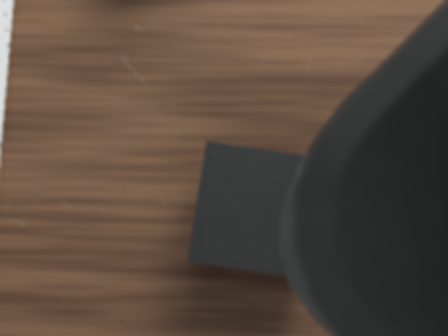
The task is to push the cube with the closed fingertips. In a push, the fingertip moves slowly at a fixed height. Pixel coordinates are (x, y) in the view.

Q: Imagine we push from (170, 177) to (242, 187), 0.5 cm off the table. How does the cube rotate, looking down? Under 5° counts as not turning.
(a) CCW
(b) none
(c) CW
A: c
